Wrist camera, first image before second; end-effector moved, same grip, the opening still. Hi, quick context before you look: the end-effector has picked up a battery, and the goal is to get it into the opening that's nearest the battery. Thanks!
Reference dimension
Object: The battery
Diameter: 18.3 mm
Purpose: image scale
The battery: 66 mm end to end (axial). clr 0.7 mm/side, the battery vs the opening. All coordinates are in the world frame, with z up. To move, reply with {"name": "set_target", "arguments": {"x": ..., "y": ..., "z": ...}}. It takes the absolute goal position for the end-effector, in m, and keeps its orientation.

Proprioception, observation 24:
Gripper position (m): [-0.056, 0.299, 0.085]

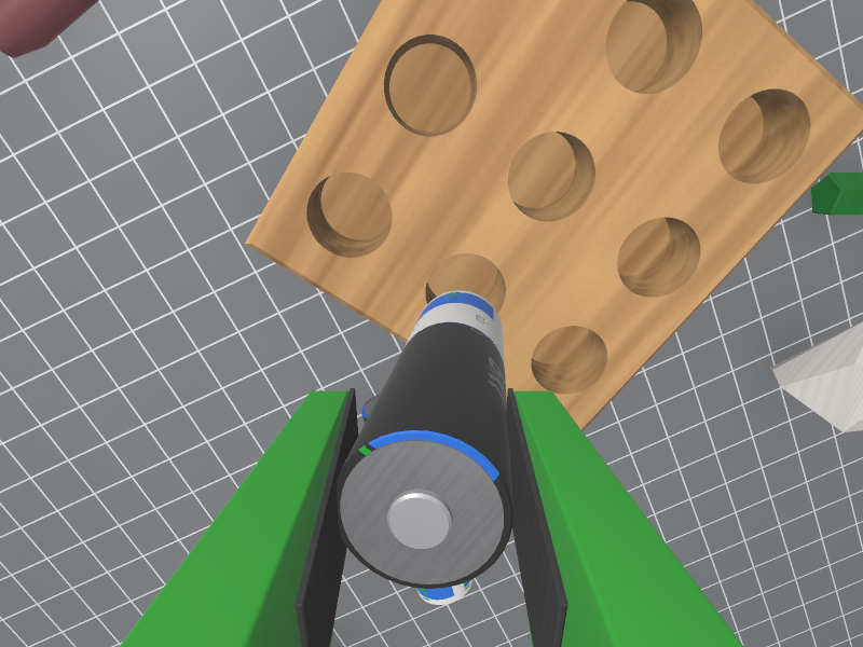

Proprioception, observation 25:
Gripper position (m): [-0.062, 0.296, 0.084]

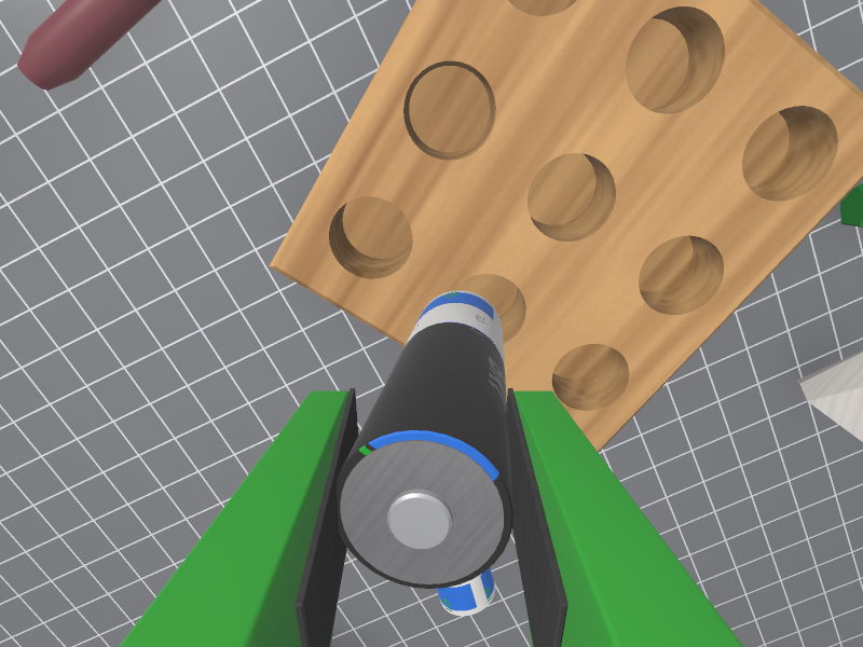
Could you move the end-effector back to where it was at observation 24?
{"name": "set_target", "arguments": {"x": -0.056, "y": 0.299, "z": 0.085}}
